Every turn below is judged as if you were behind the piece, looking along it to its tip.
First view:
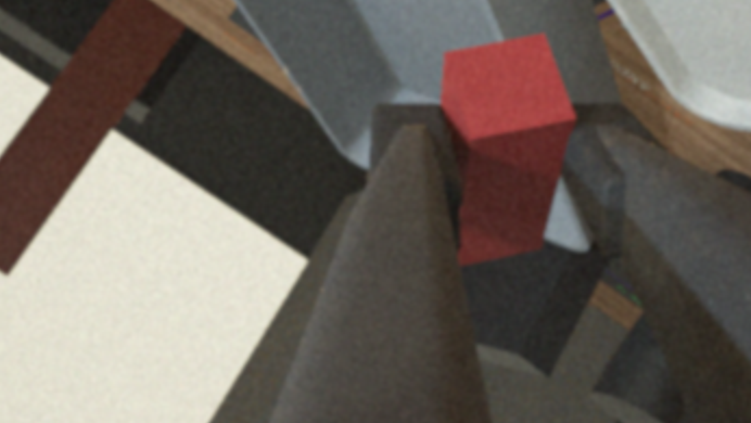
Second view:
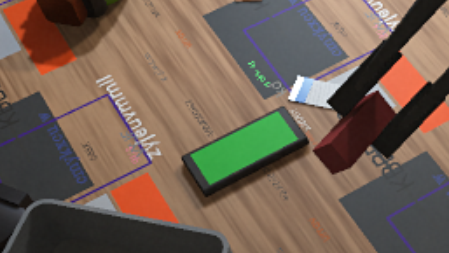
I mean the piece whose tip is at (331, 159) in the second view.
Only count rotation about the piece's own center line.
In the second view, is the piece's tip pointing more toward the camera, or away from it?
Toward
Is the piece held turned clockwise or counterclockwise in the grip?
Counterclockwise
